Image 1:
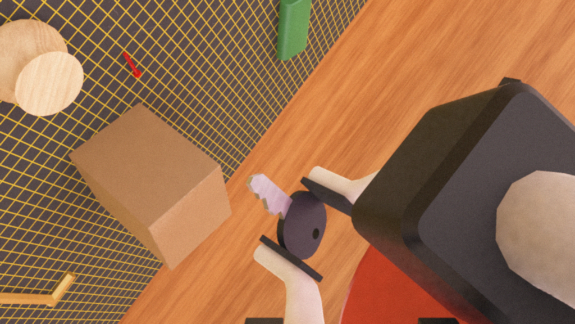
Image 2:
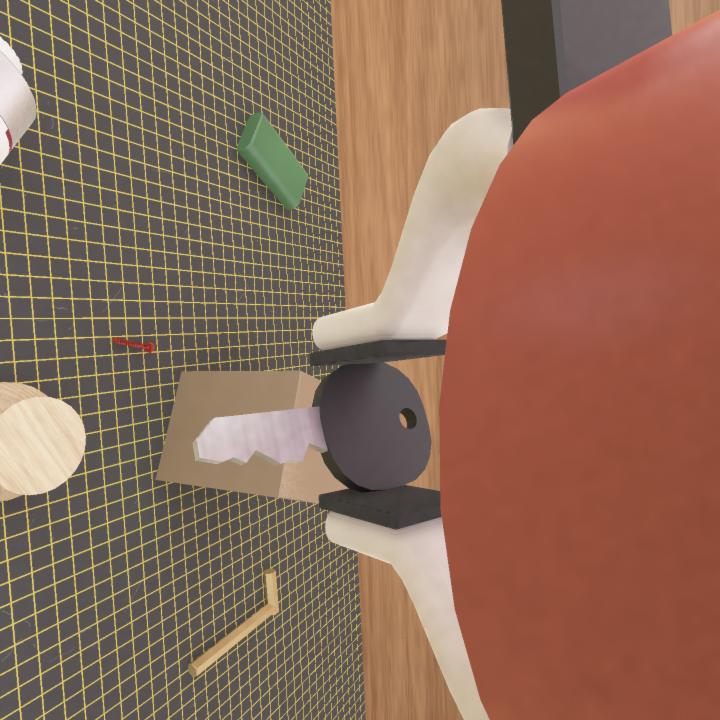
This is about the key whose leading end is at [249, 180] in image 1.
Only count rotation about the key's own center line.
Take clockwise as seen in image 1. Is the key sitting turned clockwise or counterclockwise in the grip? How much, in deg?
counterclockwise, 16 deg
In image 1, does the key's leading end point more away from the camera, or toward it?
toward
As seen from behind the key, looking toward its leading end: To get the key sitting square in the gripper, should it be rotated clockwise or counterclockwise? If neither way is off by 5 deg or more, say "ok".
counterclockwise
